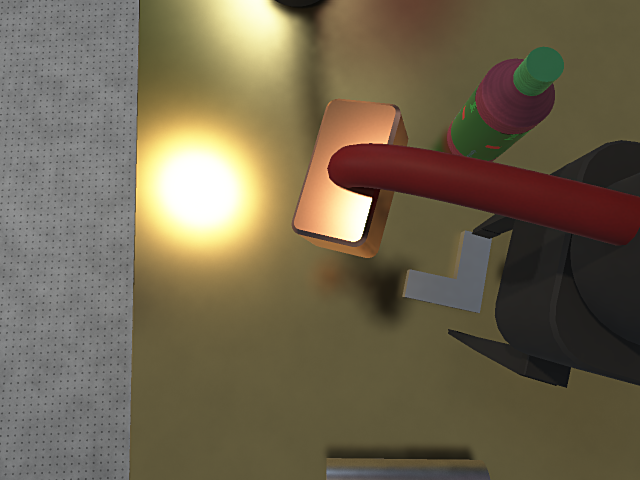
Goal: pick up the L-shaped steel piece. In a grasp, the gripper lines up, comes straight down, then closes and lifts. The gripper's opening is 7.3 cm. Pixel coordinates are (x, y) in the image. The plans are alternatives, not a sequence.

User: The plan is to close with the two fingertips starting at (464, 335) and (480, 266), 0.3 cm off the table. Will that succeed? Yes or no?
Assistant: No

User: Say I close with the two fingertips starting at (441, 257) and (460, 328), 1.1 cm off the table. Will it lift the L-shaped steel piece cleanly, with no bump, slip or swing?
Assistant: Yes

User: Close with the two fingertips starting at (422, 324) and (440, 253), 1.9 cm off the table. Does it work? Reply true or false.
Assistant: false

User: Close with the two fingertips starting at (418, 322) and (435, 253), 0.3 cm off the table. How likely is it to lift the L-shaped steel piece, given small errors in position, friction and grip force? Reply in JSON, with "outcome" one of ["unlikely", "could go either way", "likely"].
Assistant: {"outcome": "likely"}
